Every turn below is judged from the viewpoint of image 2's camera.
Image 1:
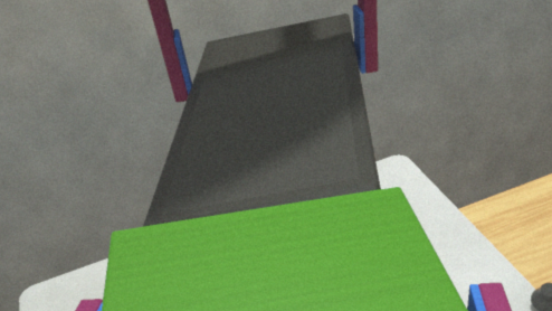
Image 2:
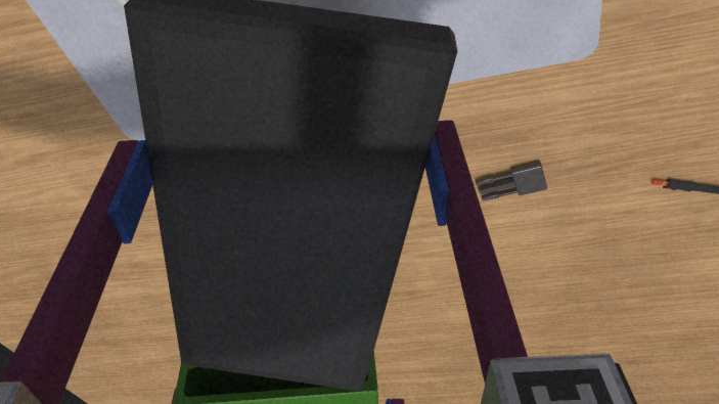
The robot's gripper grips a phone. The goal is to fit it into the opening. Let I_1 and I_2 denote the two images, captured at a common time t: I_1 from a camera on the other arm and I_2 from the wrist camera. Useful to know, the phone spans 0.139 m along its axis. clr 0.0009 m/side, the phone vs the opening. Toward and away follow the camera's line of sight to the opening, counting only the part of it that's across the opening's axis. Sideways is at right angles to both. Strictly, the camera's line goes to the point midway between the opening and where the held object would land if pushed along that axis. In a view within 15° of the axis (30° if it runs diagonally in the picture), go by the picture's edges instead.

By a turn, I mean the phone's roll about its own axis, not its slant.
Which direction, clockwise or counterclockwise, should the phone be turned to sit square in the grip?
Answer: counterclockwise

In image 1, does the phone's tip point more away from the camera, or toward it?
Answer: toward
